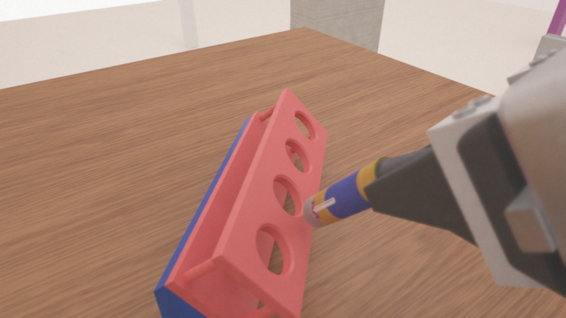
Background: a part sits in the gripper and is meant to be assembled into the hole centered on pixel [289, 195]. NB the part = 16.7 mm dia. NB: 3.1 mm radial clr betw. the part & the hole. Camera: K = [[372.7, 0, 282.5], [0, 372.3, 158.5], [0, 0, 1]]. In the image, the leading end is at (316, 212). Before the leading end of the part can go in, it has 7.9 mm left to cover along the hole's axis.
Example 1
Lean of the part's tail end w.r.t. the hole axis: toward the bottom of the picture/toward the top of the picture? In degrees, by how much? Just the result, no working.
0°

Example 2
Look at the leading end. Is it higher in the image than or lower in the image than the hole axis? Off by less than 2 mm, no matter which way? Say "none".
Lower

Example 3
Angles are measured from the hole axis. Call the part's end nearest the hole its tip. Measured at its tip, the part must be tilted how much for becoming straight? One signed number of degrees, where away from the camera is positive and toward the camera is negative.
-27°

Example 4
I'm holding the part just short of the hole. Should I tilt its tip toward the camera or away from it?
Toward the camera.

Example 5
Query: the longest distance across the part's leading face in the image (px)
29 px

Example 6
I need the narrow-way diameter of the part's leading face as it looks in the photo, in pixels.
23 px

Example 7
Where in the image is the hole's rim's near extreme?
(278, 200)

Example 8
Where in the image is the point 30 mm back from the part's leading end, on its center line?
(349, 196)

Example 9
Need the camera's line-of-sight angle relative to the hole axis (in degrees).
59°

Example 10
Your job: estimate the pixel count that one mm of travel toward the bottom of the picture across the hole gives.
1.9

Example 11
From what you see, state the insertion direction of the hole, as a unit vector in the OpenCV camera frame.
[-0.73, 0.48, 0.49]

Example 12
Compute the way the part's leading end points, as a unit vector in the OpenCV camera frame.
[-0.43, 0.36, 0.82]

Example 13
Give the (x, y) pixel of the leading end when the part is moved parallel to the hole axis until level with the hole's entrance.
(304, 218)

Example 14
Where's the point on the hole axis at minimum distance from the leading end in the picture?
(300, 188)
